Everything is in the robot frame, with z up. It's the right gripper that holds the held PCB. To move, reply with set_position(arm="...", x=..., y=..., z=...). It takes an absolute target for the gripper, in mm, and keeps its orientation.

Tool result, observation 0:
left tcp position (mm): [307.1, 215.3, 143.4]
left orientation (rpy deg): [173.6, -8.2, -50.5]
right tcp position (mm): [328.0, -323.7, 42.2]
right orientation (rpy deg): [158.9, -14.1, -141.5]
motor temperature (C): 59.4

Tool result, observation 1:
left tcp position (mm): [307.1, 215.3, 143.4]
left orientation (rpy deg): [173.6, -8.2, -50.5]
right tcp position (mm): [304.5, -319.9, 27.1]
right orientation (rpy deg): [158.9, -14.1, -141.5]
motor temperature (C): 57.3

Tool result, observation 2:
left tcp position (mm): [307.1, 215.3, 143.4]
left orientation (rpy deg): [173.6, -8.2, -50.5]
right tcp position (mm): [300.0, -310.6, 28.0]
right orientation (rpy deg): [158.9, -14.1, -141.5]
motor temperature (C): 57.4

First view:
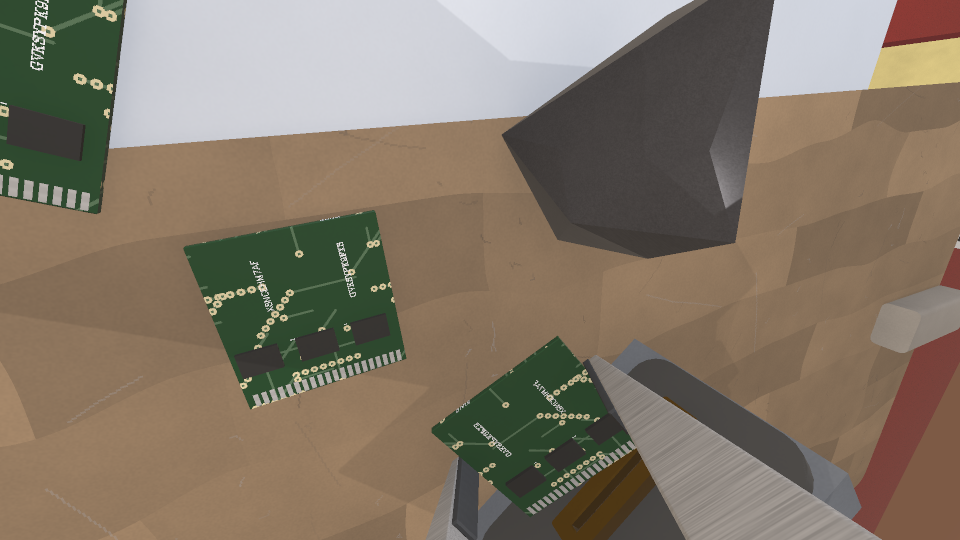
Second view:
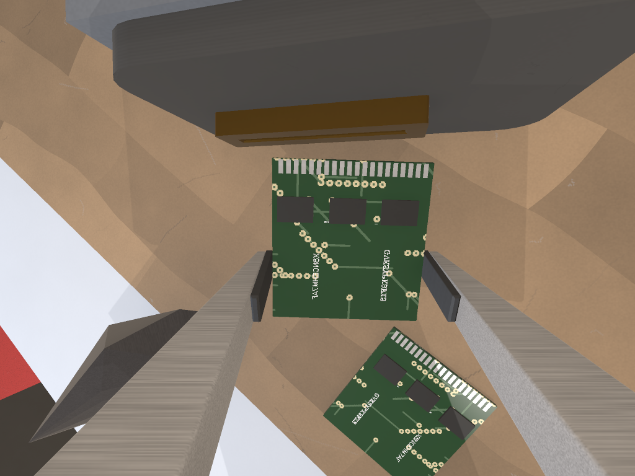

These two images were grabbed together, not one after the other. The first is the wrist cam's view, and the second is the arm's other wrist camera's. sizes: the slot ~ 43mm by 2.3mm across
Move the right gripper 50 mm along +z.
set_position(arm="right", x=300.0, y=-310.6, z=78.0)
